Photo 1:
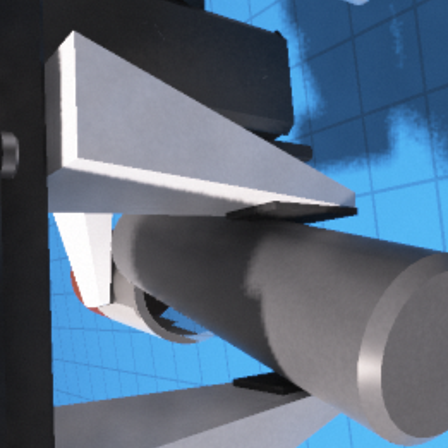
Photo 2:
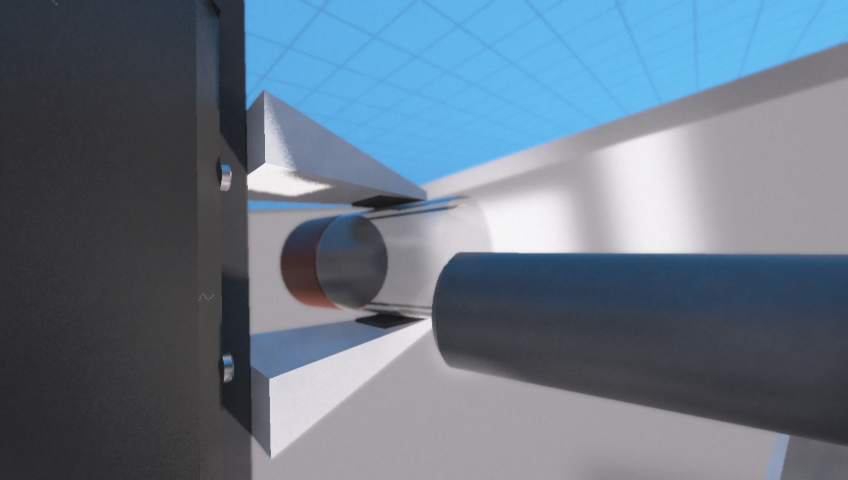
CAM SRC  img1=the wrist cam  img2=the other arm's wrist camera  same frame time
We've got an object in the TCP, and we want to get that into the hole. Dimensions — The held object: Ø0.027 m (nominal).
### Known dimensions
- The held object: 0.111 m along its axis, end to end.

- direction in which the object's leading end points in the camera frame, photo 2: [-0.88, 0.01, 0.48]
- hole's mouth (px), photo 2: (469, 257)
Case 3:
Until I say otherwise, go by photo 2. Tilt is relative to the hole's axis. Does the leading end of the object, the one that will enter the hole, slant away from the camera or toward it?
toward
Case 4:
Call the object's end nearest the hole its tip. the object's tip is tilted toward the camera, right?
yes
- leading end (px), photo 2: (453, 307)
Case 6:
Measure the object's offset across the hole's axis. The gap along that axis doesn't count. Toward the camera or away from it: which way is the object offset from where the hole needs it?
Toward
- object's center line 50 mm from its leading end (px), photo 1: (236, 273)
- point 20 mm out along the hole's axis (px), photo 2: (542, 255)
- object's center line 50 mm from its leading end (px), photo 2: (730, 334)
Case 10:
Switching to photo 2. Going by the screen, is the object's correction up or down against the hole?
The correction is up on the screen.
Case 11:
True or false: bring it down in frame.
False
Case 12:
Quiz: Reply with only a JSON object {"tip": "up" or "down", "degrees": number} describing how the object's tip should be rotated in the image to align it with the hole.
{"tip": "down", "degrees": 2}
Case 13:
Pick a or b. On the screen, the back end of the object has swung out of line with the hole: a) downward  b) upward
a
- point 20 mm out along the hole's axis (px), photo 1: (223, 292)
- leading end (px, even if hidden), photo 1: (157, 243)
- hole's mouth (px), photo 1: (192, 286)
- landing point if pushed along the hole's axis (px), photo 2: (446, 307)
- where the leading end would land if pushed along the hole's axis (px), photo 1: (155, 243)
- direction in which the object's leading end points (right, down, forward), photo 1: [-0.62, -0.16, 0.77]
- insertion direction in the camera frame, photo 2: [-0.81, 0.06, 0.58]
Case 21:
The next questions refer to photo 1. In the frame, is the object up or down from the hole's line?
It's up from the line in the frame.
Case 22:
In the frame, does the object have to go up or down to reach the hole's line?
It has to go down in the frame.
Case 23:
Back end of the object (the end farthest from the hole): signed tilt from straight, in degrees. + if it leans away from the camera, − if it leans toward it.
-2°
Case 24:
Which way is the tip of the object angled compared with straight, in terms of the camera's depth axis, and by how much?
Away from the camera, 2°
